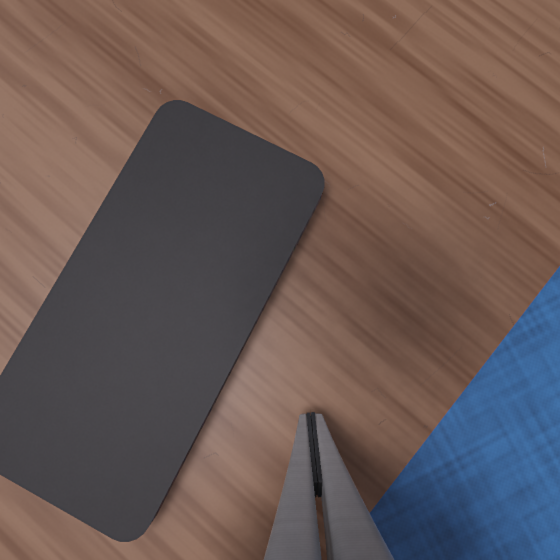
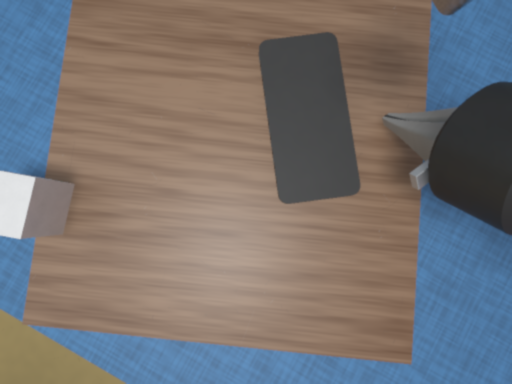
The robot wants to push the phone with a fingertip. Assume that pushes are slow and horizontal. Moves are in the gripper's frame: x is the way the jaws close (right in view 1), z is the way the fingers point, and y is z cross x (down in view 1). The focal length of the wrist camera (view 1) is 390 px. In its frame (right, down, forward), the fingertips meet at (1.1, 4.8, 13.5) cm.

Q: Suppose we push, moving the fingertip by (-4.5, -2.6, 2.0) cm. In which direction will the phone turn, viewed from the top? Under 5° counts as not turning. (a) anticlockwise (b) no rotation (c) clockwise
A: b

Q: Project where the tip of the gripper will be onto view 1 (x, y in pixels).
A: (180, 327)

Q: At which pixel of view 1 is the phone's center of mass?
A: (156, 305)

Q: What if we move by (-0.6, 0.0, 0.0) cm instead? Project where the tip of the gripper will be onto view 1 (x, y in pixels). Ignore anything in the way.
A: (293, 420)
